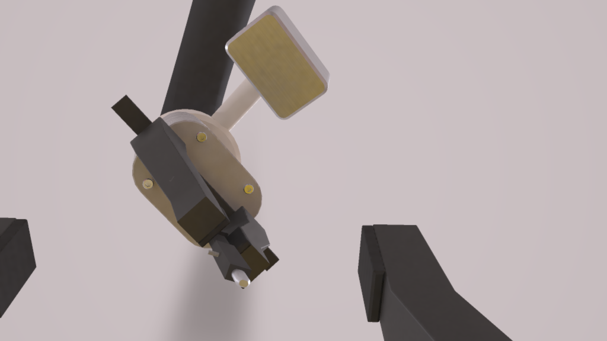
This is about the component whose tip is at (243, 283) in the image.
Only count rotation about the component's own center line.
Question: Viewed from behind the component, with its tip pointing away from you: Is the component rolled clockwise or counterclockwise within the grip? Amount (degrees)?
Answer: Clockwise, 28°
